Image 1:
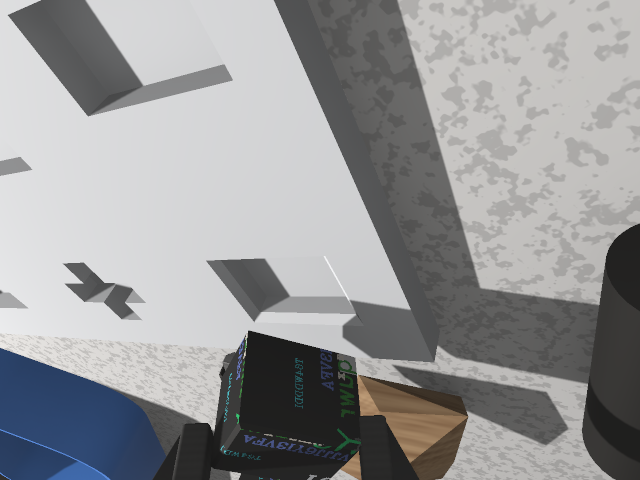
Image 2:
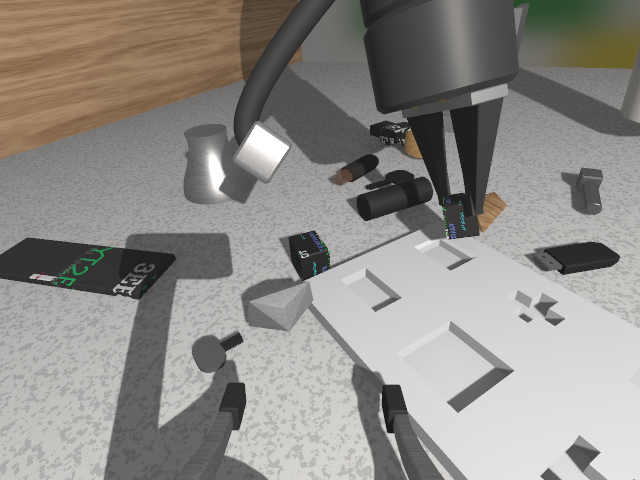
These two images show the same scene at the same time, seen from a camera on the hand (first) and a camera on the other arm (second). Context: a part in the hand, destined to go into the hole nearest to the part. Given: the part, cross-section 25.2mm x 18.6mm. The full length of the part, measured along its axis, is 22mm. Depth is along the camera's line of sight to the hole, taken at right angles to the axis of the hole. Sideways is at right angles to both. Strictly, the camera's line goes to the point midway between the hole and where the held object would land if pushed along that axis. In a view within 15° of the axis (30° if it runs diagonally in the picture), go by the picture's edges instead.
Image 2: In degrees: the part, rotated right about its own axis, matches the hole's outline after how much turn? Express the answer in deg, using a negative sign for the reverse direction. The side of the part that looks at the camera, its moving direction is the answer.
46.3

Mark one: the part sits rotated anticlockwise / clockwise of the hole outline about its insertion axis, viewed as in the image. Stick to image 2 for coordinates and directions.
clockwise

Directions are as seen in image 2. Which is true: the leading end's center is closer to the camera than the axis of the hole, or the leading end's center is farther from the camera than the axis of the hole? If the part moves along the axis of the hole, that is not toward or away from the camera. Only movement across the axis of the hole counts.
farther

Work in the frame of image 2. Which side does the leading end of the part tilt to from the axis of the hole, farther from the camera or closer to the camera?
closer

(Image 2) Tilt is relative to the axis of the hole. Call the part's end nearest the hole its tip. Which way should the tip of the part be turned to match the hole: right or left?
Left

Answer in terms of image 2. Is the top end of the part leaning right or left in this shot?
Left.

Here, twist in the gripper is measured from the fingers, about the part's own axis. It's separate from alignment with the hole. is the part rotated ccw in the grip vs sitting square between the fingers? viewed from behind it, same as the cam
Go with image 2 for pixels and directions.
no

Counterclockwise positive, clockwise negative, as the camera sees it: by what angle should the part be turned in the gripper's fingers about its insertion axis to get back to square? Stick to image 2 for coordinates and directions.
26.6°
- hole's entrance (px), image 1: [285, 293]
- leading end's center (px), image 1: [287, 364]
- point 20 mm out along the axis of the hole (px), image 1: [251, 372]
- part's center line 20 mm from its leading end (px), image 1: [285, 450]
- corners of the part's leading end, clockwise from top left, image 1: [250, 330], [350, 355], [319, 394], [226, 373]
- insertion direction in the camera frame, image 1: [0.30, -0.73, 0.62]
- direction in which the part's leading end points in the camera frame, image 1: [-0.02, -0.66, 0.75]
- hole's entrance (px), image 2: [445, 251]
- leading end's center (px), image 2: [462, 231]
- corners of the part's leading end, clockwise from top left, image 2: [447, 227], [474, 223], [478, 235], [448, 239]
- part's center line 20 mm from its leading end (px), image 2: [457, 201]
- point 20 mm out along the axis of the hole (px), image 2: [449, 225]
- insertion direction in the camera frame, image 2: [0.07, 0.83, 0.56]
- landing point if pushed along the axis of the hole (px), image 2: [459, 245]
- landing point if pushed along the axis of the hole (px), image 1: [303, 324]

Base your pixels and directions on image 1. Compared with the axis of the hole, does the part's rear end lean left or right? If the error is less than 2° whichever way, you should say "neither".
right
